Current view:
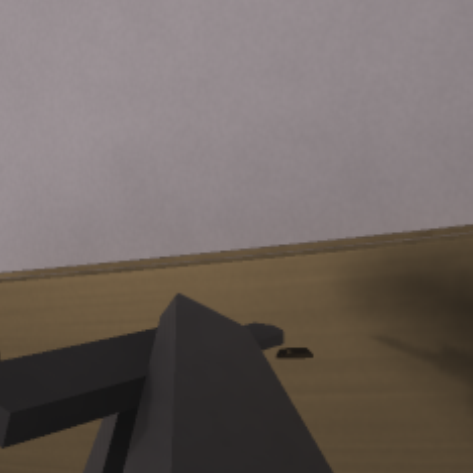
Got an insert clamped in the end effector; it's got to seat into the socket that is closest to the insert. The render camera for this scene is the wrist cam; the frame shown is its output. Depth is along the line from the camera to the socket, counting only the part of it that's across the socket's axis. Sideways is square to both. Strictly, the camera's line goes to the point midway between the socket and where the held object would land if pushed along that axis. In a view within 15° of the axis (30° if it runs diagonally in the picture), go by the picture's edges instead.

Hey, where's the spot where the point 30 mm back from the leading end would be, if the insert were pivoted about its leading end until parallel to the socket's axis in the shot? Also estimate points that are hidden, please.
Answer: (73,408)
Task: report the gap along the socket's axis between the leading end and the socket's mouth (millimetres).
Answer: 8.3 mm
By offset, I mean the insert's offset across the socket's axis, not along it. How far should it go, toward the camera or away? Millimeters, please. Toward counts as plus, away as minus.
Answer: -4.1 mm
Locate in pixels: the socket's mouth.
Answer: (293,353)
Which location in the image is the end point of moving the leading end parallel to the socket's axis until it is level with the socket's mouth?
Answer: (314,313)
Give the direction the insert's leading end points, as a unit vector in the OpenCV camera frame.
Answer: [0.60, -0.02, 0.80]
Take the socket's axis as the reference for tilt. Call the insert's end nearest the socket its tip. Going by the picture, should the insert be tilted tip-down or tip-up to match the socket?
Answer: tip-up
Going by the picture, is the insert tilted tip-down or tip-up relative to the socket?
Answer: tip-down
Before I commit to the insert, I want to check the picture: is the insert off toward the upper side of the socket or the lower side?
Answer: It's off toward the upper side in the picture.
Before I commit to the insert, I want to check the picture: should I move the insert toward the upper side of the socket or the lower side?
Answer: Move it toward the lower side in the picture.
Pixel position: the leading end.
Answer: (277,328)
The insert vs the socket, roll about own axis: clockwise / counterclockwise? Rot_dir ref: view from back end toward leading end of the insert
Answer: Clockwise
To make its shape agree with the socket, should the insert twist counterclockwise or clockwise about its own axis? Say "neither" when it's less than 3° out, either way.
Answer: Counterclockwise
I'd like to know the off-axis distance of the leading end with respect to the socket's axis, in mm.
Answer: 5.0 mm
